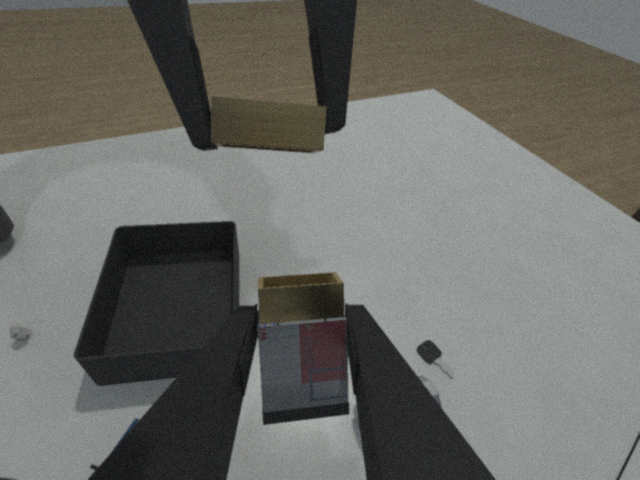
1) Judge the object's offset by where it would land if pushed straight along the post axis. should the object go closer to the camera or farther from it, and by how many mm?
closer to the camera, 3 mm
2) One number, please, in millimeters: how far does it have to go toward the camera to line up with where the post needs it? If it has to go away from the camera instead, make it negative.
+3 mm
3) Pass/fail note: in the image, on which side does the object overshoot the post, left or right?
Left
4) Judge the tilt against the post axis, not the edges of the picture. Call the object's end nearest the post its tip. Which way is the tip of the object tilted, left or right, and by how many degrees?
Left, 5 degrees
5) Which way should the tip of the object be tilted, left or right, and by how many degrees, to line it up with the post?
Right, 5 degrees
